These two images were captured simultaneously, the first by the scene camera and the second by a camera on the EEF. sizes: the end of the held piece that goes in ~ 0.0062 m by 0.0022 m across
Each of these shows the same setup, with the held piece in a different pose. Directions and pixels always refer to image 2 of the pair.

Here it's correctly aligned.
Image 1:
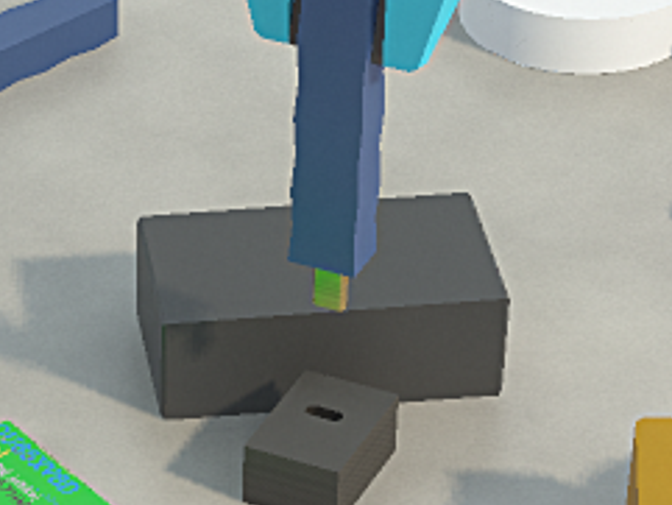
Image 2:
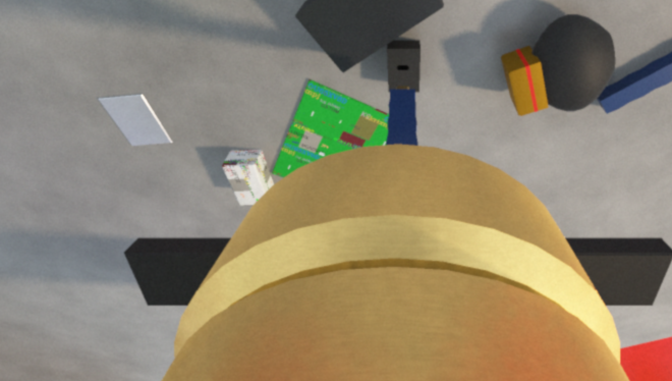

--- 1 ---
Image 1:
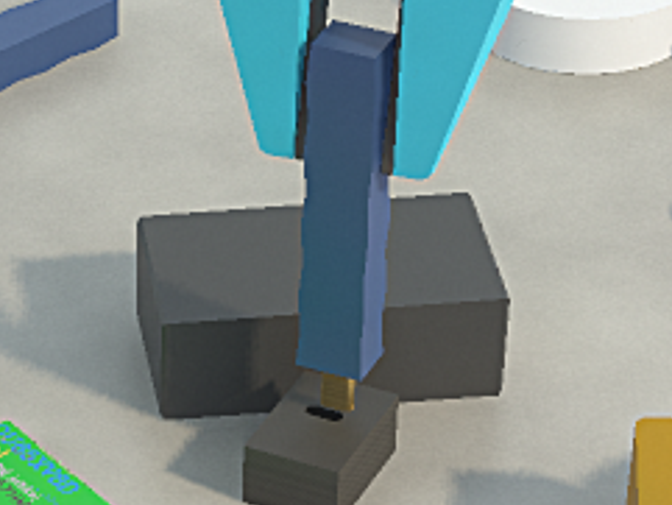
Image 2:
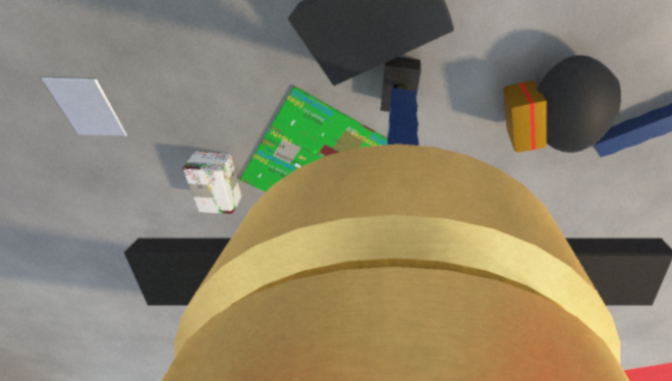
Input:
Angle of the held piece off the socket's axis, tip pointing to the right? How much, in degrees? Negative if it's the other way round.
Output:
0

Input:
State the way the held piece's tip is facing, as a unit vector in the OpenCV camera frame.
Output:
[0.01, -0.63, 0.78]

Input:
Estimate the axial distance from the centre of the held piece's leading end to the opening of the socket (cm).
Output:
0.15
